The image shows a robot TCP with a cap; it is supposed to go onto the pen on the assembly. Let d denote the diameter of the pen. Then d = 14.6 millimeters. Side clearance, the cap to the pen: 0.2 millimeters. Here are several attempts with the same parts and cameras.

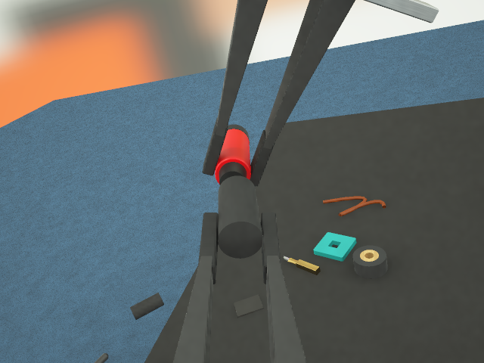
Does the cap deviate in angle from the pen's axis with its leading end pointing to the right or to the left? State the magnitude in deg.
Left, 2°

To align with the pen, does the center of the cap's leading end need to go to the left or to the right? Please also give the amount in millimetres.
Left, 2 mm

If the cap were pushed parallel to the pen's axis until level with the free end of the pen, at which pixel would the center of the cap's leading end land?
(237,186)

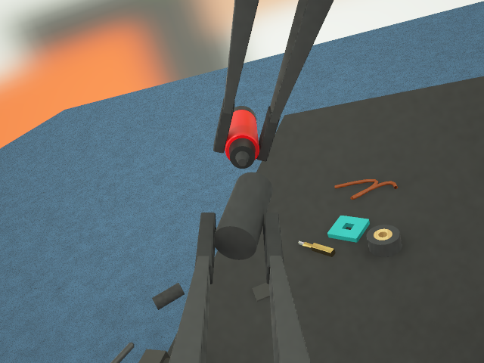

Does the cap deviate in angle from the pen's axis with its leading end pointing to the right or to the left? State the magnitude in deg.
Right, 14°

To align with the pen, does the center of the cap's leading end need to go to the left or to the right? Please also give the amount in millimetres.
Left, 5 mm

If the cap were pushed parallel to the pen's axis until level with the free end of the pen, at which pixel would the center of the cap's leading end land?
(252,166)

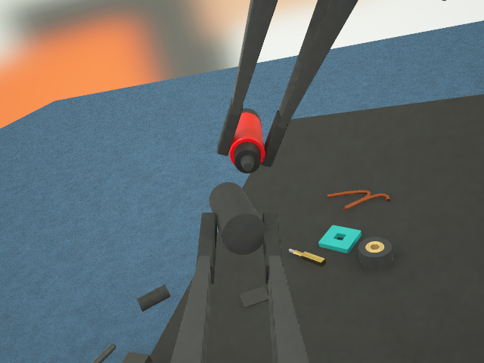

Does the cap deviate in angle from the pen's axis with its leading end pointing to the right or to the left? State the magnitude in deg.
Left, 11°

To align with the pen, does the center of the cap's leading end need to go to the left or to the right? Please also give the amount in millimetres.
Right, 10 mm

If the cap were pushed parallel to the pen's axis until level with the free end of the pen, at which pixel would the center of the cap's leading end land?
(228,186)

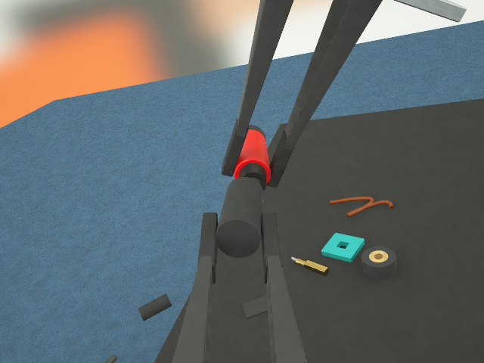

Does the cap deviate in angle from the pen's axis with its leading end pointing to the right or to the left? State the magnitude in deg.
Right, 5°

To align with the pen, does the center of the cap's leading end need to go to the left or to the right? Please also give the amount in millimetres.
Right, 4 mm

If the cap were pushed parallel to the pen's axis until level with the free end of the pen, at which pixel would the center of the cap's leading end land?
(244,190)
